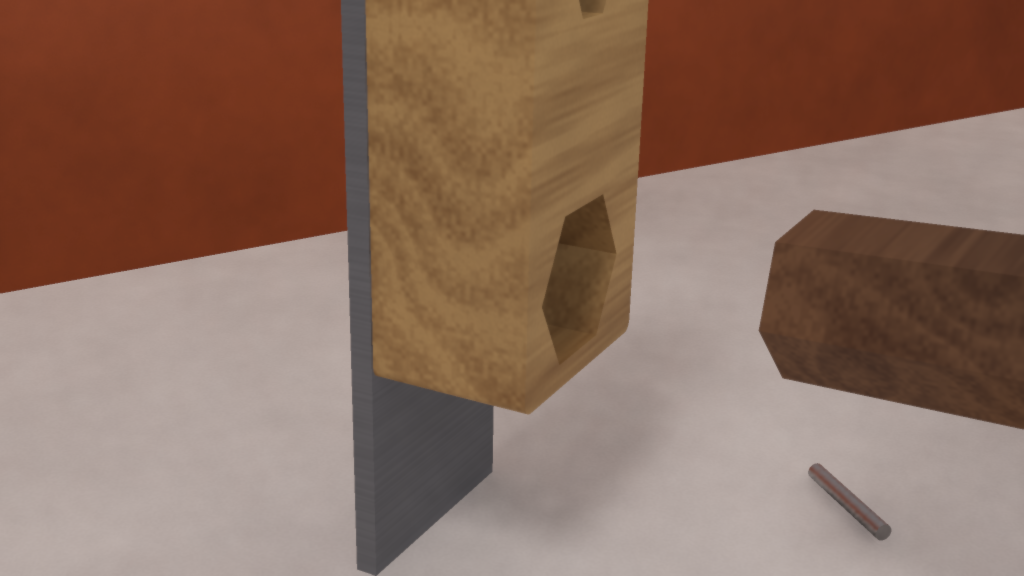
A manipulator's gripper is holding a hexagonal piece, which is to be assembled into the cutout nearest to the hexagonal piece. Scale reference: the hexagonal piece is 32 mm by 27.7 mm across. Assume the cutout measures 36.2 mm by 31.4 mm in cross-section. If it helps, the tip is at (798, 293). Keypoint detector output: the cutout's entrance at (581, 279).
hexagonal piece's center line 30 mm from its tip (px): (960, 320)
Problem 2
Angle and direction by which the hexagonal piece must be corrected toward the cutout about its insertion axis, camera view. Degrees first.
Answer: 8° clockwise
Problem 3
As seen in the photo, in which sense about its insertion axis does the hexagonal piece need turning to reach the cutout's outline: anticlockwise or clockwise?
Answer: clockwise
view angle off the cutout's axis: 68°
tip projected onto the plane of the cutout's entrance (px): (583, 253)
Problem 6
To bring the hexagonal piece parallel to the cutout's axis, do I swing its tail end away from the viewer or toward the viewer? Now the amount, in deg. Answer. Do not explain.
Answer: away, 11°
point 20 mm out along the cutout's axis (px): (674, 297)
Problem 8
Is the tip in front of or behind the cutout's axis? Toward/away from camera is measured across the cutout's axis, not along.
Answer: in front
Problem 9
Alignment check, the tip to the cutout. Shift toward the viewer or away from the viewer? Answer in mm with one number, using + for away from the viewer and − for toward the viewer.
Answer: +2
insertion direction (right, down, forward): [-0.88, -0.18, 0.43]
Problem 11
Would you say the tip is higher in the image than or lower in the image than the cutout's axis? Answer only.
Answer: higher
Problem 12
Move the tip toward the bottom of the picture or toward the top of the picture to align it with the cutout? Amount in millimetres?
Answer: down, 5 mm
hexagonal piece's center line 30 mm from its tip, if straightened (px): (966, 325)
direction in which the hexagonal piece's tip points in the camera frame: [-0.79, -0.15, 0.60]
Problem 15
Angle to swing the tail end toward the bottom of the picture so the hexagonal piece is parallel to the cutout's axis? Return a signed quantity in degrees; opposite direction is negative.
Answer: +1
